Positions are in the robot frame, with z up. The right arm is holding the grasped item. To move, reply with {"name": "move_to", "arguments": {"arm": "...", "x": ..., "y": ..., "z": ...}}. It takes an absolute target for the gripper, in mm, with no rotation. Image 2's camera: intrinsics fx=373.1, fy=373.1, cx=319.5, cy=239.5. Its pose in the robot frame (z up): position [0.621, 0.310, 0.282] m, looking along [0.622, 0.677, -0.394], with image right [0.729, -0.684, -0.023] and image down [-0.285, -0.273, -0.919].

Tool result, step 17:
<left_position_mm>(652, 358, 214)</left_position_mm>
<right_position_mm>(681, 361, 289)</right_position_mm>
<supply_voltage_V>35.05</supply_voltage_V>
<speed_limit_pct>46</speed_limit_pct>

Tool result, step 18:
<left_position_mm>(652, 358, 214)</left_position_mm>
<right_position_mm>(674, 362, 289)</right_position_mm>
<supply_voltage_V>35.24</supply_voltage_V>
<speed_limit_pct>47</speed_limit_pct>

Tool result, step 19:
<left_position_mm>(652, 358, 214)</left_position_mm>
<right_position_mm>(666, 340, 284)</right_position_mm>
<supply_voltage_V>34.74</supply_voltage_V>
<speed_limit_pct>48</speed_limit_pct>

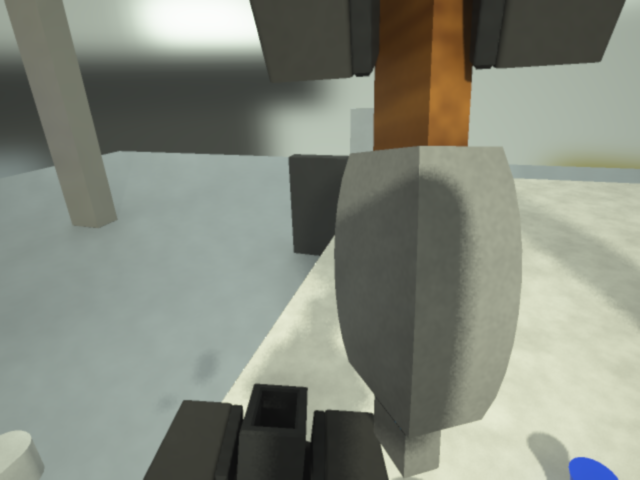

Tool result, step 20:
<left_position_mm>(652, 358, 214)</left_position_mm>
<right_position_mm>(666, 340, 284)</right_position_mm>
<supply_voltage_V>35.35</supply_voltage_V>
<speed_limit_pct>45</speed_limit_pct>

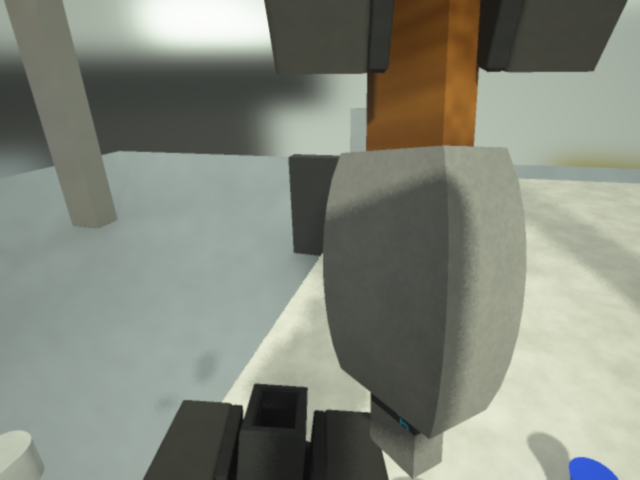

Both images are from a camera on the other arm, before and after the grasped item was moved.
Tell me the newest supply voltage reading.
35.35 V
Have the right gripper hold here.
{"name": "move_to", "arguments": {"arm": "right", "x": 666, "y": 340, "z": 284}}
